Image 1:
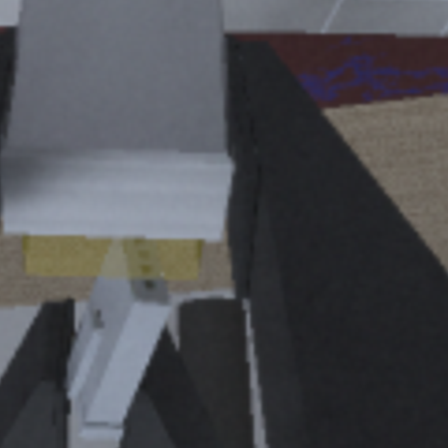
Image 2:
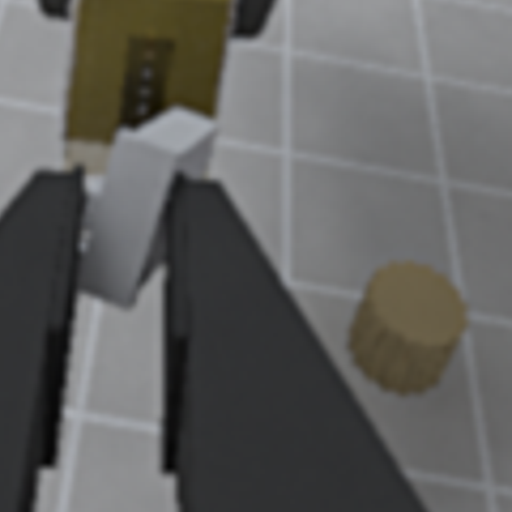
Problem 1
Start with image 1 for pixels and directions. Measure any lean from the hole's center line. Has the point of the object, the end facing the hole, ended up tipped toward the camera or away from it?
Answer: Away from it
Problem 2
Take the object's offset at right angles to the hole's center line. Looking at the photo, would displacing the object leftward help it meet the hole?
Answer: Yes
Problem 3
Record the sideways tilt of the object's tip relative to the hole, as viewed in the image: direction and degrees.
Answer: Right, 15°
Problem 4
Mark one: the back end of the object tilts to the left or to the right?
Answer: left
